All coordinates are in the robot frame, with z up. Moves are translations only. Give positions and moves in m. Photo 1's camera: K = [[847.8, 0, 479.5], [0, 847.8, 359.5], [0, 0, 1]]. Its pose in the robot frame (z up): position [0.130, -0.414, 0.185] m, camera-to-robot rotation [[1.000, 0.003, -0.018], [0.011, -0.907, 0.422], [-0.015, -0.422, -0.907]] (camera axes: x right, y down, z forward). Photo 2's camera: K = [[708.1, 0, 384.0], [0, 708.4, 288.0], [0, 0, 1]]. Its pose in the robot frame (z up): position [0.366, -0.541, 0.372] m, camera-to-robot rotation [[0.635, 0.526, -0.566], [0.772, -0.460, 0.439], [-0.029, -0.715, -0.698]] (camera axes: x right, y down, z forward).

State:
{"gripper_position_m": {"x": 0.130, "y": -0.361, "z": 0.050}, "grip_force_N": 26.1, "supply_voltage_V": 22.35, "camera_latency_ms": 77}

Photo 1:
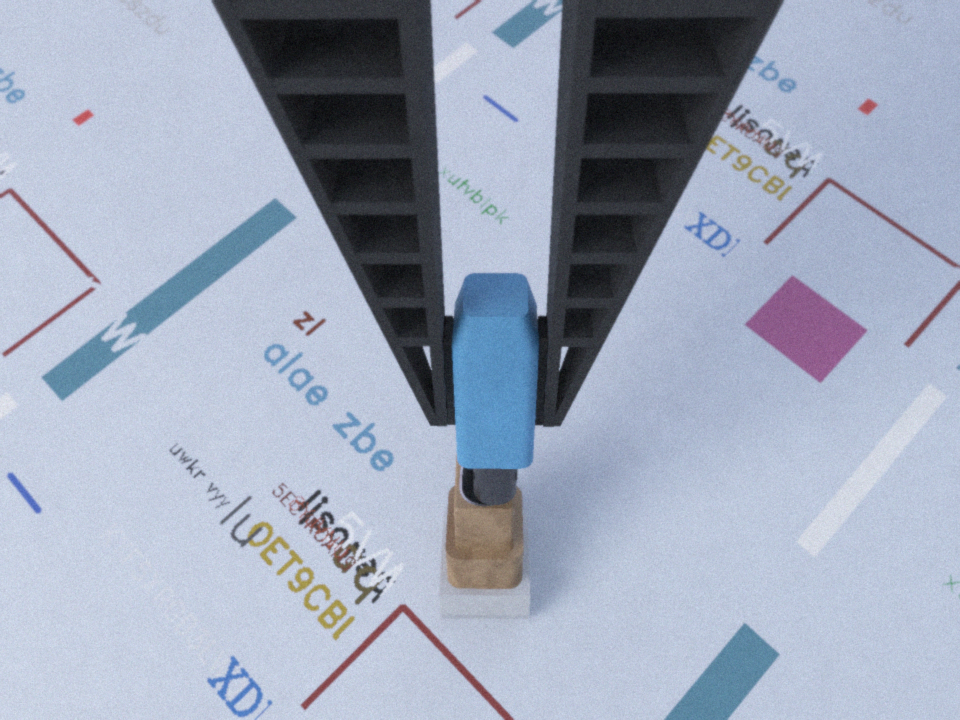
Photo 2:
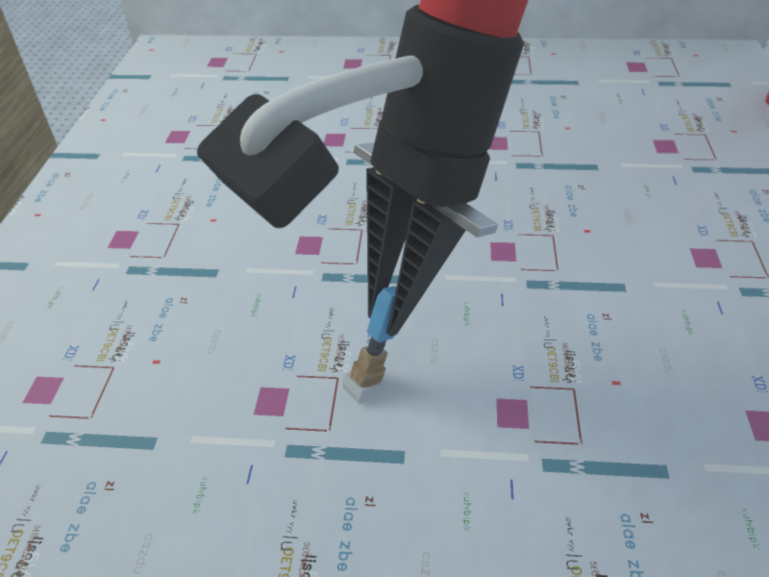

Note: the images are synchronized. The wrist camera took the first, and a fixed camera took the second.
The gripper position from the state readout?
{"x": 0.130, "y": -0.361, "z": 0.050}
